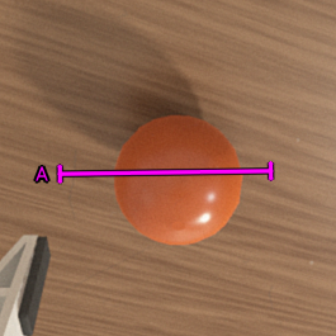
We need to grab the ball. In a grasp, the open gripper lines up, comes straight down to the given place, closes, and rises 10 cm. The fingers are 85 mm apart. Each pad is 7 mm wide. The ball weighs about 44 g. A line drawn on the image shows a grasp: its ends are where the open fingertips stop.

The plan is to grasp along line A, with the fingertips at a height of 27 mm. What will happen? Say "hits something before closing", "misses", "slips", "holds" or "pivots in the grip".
holds
